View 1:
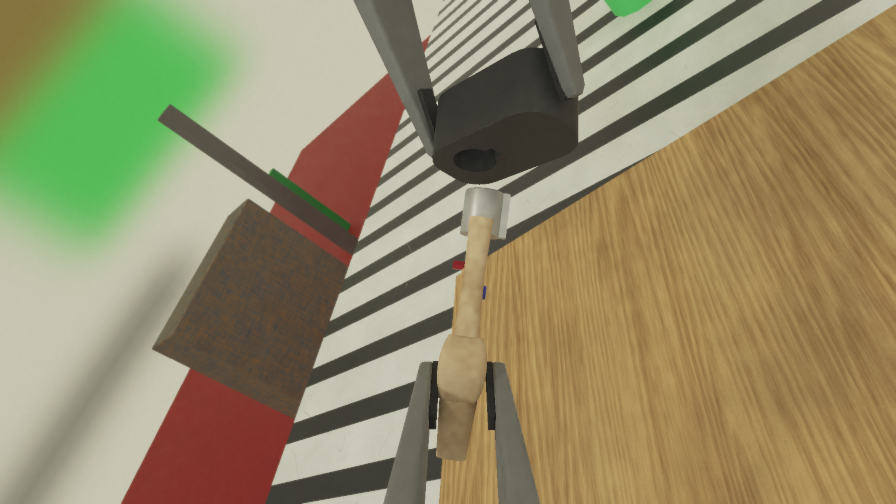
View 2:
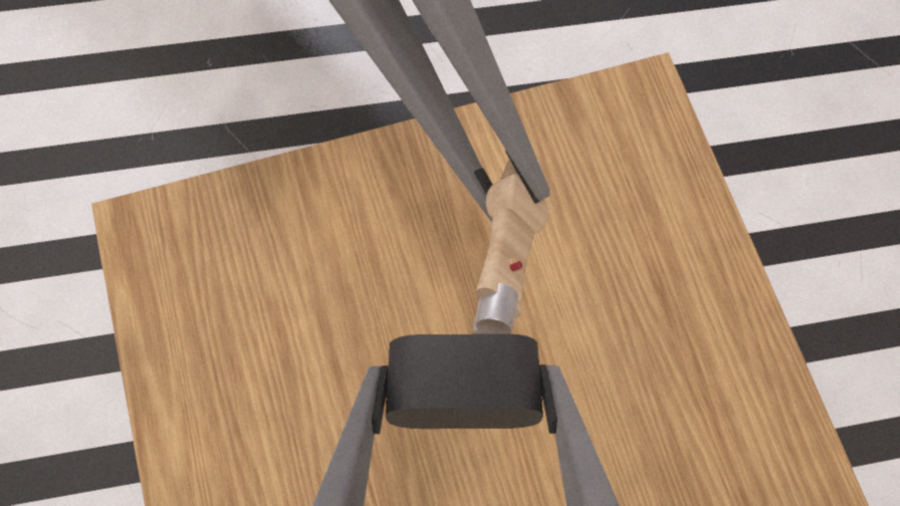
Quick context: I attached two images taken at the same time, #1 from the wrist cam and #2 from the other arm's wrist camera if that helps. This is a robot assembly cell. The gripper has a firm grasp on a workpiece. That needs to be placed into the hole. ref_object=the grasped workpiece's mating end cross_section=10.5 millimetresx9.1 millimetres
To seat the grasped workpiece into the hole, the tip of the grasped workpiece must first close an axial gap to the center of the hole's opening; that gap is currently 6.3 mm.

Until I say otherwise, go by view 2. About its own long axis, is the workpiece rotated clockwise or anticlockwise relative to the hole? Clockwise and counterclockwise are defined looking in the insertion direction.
clockwise
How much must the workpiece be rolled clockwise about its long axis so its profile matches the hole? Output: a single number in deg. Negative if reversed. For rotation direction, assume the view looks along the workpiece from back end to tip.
-43.5
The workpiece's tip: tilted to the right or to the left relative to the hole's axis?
left
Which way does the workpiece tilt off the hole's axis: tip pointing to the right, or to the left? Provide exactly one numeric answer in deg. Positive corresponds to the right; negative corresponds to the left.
-11.5
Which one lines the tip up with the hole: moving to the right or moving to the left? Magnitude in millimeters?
right, 0.2 mm
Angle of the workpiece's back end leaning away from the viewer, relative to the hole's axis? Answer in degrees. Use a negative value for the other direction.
+8.6
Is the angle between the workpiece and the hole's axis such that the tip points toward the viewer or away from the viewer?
toward
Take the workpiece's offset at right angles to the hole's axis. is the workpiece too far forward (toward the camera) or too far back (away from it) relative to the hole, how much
too far back, 4.2 mm
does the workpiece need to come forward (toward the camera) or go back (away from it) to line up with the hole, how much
forward, 4.2 mm
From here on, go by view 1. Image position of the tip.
(484, 192)
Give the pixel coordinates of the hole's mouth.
(474, 160)
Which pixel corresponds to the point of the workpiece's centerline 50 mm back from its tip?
(456, 412)
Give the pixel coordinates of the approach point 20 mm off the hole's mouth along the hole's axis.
(468, 240)
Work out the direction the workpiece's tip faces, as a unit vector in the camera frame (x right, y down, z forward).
[0.13, -0.98, 0.13]
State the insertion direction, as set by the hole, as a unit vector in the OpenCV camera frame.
[0.08, -0.93, 0.37]
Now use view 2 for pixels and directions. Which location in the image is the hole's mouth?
(495, 347)
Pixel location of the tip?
(493, 328)
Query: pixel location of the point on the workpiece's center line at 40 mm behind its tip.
(517, 207)
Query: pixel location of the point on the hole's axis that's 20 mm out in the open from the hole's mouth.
(492, 270)
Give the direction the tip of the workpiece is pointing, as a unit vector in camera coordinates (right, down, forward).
[-0.21, 0.78, -0.59]
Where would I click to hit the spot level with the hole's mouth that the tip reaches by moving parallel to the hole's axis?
(494, 353)
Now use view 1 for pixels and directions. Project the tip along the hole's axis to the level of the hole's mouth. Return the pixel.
(486, 168)
